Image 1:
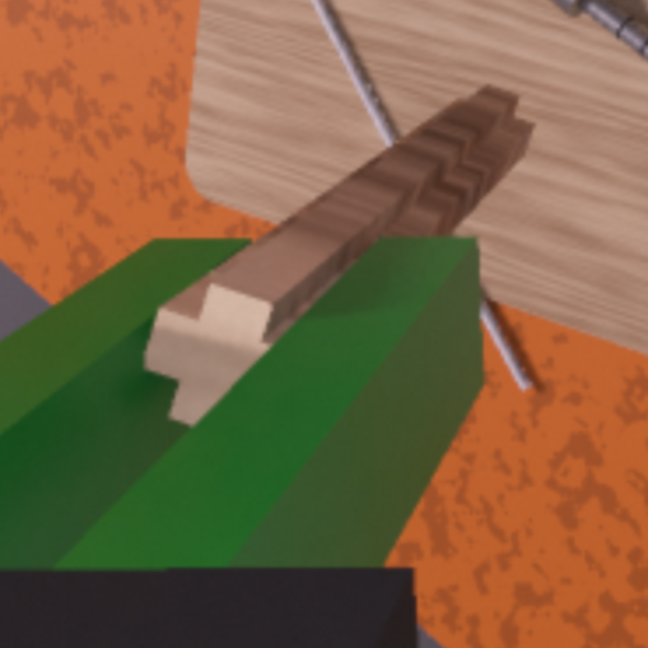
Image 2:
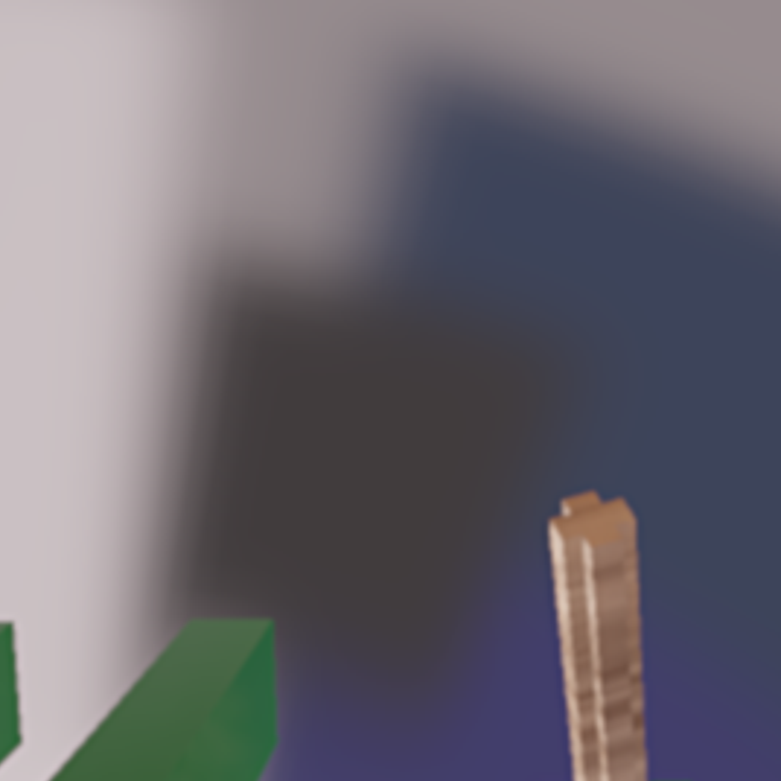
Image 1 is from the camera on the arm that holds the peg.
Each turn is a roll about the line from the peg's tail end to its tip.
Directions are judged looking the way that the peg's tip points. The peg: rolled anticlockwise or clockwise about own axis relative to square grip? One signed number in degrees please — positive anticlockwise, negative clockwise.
-20

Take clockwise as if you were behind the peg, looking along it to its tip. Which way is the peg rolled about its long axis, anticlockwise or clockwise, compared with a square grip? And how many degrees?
20° clockwise

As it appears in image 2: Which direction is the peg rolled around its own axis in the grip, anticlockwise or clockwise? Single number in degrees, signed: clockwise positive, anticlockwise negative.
-20

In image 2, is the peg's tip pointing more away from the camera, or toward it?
Toward

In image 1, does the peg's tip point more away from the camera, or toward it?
Away
